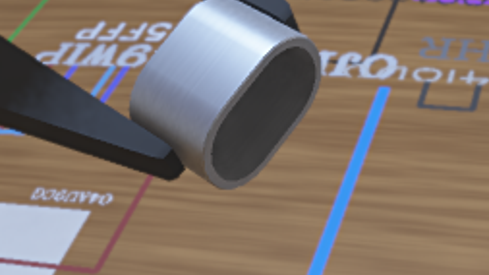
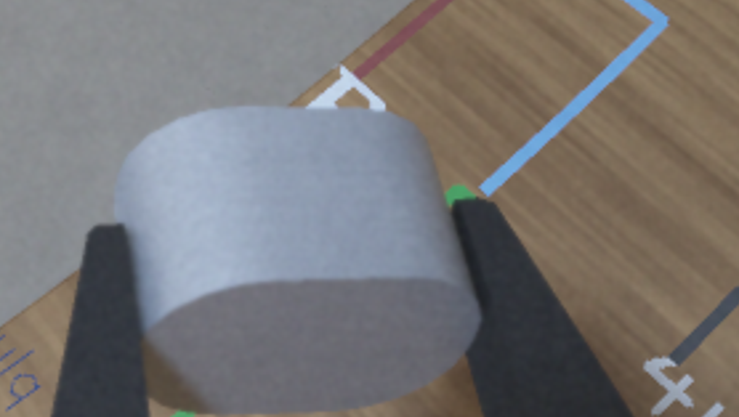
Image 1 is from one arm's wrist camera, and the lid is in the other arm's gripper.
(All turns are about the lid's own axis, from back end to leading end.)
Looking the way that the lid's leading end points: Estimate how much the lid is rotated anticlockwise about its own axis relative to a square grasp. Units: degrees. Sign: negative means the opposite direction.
-6

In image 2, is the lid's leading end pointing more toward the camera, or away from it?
away
